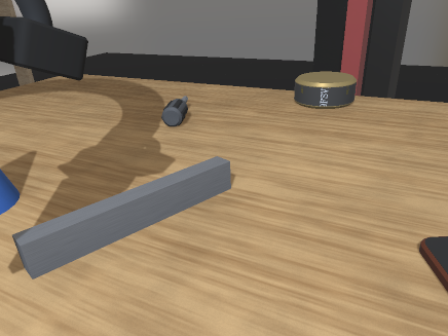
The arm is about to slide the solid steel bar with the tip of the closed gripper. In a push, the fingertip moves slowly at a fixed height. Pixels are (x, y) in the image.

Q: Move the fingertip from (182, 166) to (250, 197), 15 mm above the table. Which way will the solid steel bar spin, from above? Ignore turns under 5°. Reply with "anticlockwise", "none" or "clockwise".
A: clockwise
